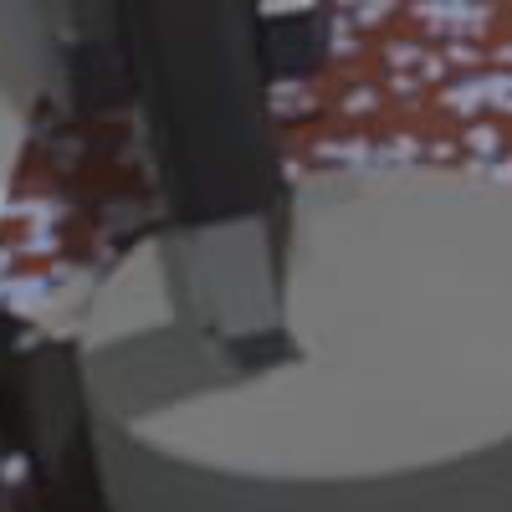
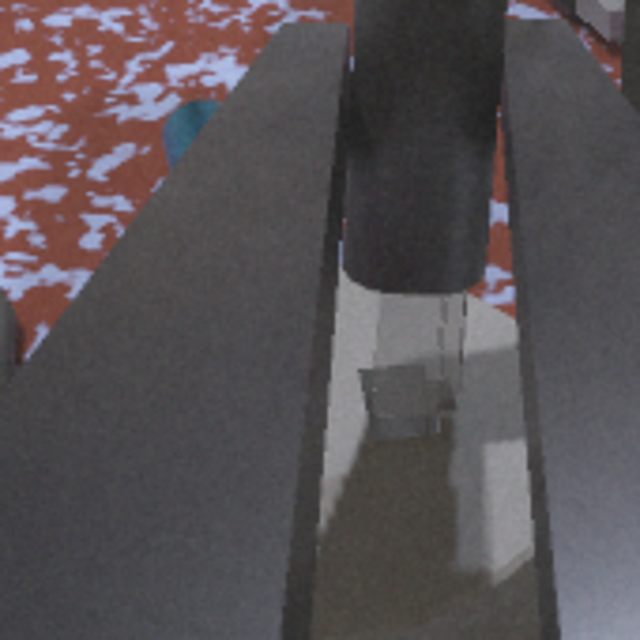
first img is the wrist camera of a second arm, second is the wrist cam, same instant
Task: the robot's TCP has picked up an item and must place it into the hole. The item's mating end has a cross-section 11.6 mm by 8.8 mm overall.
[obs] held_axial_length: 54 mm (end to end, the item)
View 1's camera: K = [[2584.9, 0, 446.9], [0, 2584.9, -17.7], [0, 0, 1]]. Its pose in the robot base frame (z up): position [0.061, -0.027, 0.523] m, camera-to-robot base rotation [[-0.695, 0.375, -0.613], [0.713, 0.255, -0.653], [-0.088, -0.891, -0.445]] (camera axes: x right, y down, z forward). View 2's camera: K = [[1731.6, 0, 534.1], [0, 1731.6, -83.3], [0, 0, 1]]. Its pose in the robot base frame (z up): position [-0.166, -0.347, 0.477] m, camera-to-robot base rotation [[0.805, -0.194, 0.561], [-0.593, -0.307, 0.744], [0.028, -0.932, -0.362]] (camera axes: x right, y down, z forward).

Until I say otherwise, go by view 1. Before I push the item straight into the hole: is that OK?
Not yet. Tilt the item's top 3.0° right, pivoting on its leading end. Roll it 8.9° counterclockwise, as seen from its top. Shift the item 0.9 mm right and 1.9 mm toward the camera. Then guide it straight in.
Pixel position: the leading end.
x=245, y=304
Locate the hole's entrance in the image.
x=258, y=340
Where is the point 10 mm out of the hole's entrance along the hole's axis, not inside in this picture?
x=247, y=264
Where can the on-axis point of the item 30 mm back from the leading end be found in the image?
x=195, y=70
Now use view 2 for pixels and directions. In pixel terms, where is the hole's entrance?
x=399, y=400
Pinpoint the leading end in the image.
x=406, y=382
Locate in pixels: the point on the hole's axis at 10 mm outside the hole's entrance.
x=399, y=320
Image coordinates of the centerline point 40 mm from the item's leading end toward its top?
x=428, y=32
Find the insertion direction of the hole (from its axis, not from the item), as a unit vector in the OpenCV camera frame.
[-0.03, 0.93, 0.36]
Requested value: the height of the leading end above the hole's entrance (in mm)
3.7 mm
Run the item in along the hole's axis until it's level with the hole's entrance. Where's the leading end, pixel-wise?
x=406, y=412
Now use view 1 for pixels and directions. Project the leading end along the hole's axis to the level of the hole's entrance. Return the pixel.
x=249, y=332
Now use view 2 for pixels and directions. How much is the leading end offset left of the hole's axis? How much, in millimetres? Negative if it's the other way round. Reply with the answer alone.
-0.7
